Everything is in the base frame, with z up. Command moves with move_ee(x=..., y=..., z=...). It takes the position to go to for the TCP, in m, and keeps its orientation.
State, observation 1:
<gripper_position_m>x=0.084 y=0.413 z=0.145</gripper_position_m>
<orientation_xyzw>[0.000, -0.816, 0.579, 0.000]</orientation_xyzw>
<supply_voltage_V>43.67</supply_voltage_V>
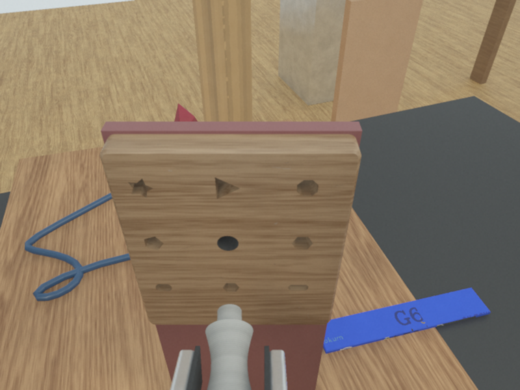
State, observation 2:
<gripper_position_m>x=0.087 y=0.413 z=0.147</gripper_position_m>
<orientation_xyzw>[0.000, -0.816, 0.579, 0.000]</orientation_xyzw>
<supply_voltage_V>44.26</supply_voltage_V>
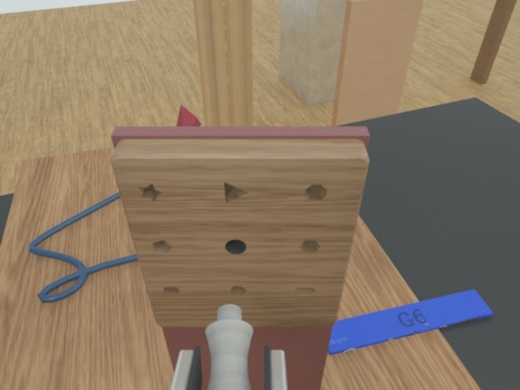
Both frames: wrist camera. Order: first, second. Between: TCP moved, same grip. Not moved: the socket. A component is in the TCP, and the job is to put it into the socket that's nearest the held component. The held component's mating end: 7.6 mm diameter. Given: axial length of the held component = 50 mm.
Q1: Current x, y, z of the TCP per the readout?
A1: x=0.087 y=0.413 z=0.147

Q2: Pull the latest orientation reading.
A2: [0.000, -0.816, 0.579, 0.000]

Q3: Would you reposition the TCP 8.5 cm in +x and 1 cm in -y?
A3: move_ee(x=0.172, y=0.403, z=0.147)
